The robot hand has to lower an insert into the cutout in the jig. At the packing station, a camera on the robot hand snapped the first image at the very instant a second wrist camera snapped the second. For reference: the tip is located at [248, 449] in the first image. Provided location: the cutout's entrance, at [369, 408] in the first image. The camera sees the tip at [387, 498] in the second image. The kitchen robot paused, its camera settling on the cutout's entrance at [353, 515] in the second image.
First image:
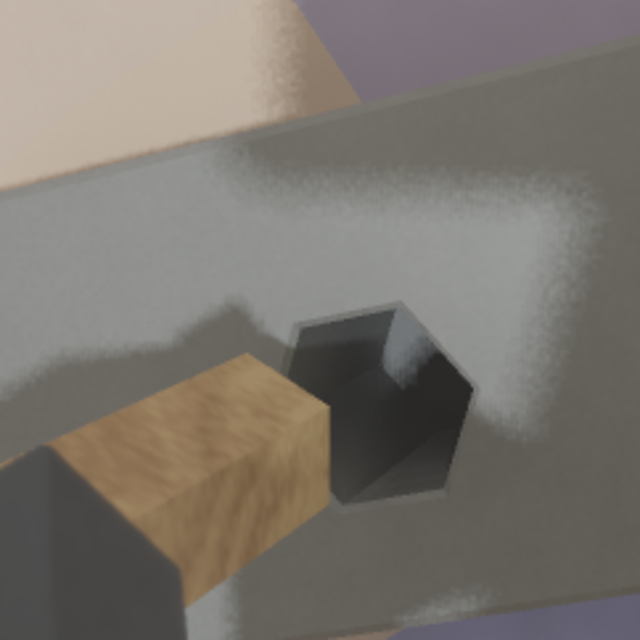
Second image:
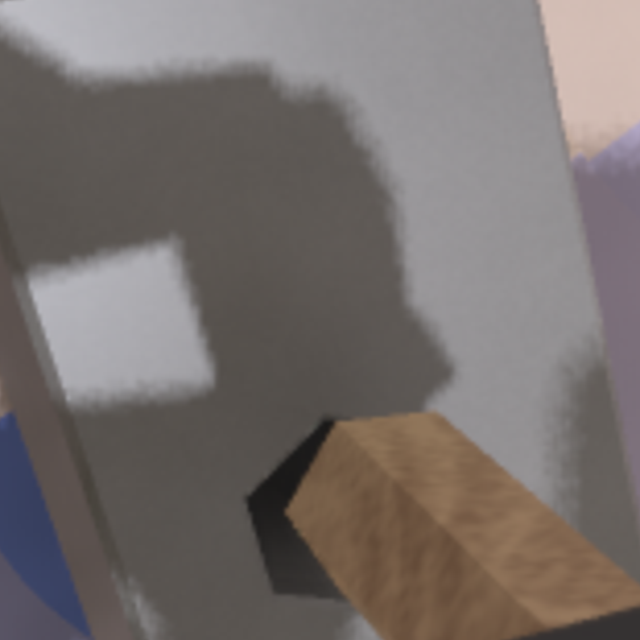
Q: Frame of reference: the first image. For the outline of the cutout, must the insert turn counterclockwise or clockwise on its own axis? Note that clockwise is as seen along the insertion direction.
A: clockwise
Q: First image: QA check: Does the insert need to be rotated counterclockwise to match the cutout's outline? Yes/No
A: No
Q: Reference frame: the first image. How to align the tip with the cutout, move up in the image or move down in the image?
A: up
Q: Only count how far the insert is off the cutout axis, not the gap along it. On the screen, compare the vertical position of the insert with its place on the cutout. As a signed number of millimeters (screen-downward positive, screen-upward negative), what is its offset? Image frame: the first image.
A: +1.7 mm
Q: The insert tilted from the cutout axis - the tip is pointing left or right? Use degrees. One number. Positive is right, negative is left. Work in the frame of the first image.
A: 1.2
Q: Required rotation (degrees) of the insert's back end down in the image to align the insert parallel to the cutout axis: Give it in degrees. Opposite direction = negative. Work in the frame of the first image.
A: -0.5
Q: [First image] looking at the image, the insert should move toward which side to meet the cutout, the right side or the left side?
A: the right side
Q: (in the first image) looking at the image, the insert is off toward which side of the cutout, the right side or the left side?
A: the left side
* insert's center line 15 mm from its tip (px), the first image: [185, 485]
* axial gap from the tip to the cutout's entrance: 14.1 mm
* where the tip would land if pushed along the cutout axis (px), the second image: [335, 445]
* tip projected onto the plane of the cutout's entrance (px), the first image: [295, 421]
